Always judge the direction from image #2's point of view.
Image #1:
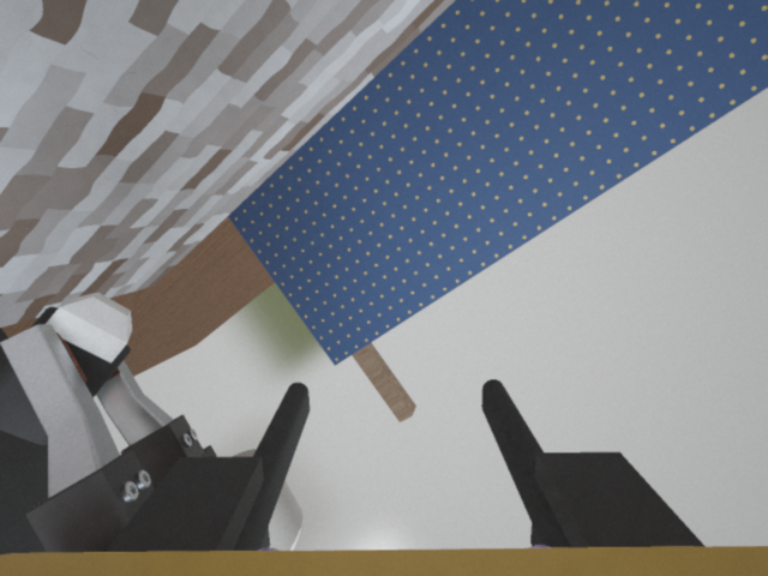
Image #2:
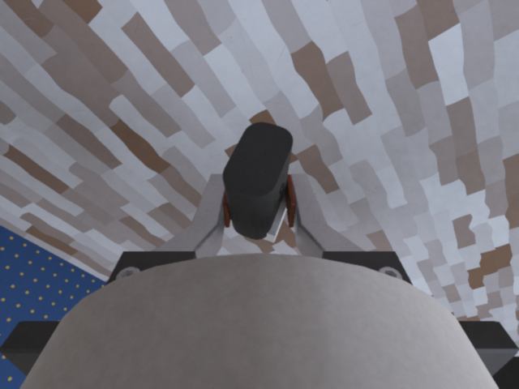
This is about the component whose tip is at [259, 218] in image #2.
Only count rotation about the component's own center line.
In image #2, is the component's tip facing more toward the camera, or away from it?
Away

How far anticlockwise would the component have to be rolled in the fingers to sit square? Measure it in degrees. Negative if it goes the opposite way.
21.2
